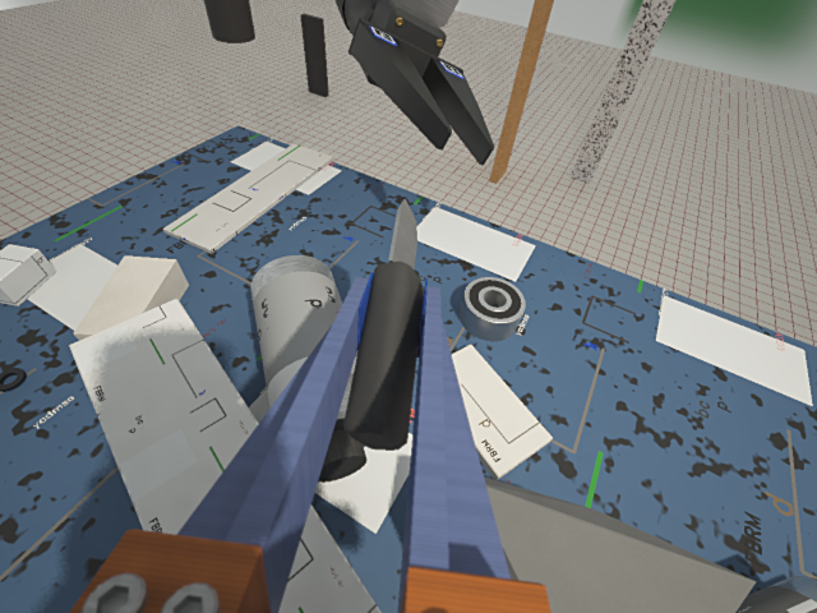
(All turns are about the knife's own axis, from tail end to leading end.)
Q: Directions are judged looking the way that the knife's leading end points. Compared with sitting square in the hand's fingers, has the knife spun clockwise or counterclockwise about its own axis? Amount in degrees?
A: 25° counterclockwise

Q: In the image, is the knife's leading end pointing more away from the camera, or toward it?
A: away

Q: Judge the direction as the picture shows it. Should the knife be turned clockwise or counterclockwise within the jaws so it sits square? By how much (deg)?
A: 25° clockwise
